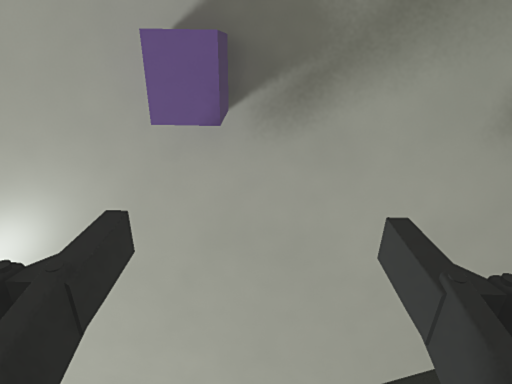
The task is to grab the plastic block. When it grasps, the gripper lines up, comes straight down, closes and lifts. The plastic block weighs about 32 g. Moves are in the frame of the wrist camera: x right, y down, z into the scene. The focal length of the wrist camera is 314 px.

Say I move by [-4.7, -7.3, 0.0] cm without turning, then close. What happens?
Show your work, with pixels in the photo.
Open fingertips: [20, 58] and [269, 64]
Their height above the table: 2.1 cm
Way in: clear.
The fingers overlap it by 1.5 cm from their tips.
Width at the pads: 2.7 cm
Once gripped, the pads press on it head-on.
Weight: about 32 g
Center of mass: [191, 76], 0.6 cm horizontally from the middle of where it's gripped
The pads can hold that.
Answer: It's held firmly, and lifts cleanly.

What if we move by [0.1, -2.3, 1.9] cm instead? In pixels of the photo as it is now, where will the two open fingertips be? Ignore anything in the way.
[149, 179] and [366, 184]

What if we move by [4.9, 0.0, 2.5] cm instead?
[250, 225] and [461, 231]

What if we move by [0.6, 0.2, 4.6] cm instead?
[175, 225] and [360, 230]

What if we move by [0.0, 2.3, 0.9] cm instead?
[139, 281] and [373, 287]

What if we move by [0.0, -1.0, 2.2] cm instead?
[149, 207] and [363, 212]

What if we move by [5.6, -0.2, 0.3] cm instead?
[266, 225] and [510, 231]

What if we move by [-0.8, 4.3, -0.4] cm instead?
[107, 339] and [365, 346]

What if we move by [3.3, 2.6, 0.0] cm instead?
[210, 295] and [460, 302]
